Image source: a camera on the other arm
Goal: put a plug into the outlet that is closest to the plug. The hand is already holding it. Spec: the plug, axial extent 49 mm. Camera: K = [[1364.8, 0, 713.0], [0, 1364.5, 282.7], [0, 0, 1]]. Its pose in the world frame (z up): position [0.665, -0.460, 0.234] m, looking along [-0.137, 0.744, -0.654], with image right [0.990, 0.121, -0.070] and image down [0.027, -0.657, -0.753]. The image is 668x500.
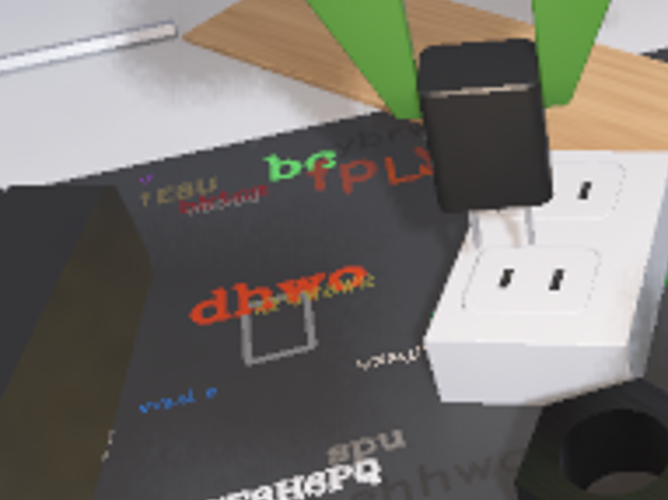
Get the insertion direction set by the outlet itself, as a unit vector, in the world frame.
[0.00, 0.00, -1.00]

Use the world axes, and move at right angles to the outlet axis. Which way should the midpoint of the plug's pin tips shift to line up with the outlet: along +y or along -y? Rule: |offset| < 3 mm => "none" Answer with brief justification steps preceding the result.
Move right ≈ 4.3 mm, along [0.94, 0.35, 0.00]
Move farther from the camera ≈ -1.2 mm, along [-0.35, 0.94, 0.00]
y: 4.3 × 0.35 + -1.2 × 0.94 = 0.4 mm
Answer: none

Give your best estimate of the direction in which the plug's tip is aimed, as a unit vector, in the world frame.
[-0.05, 0.00, -1.00]

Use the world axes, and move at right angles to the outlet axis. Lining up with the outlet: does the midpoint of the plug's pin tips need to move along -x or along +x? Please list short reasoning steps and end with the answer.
Move right ≈ 4.3 mm, along [0.94, 0.35, 0.00]
Move farther from the camera ≈ -1.2 mm, along [-0.35, 0.94, 0.00]
x: 4.3 × 0.94 + -1.2 × -0.35 = 4.5 mm
Answer: +x

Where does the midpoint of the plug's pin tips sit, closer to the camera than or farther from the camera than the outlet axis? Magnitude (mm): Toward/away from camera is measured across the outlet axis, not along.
Farther, 1.2 mm

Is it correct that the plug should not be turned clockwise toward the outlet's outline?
No

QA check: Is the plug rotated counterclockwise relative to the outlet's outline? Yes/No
Yes

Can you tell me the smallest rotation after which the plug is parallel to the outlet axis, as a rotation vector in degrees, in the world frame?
[0, -3, 0]

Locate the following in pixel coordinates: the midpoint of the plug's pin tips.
[504, 239]

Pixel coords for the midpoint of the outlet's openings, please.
[531, 279]

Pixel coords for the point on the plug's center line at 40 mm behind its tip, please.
[483, 98]

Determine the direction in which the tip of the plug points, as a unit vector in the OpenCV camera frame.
[0.02, 0.75, 0.66]

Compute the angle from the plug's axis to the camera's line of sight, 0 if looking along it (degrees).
51°

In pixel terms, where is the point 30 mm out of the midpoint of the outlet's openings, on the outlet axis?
[510, 179]

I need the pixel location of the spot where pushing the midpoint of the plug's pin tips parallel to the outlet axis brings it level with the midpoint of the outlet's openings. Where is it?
[513, 279]

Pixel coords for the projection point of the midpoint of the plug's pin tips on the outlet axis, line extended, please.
[523, 239]

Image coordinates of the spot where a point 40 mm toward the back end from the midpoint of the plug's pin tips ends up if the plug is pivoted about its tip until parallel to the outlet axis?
[473, 98]

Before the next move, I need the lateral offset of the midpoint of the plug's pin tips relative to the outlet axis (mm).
4.5 mm
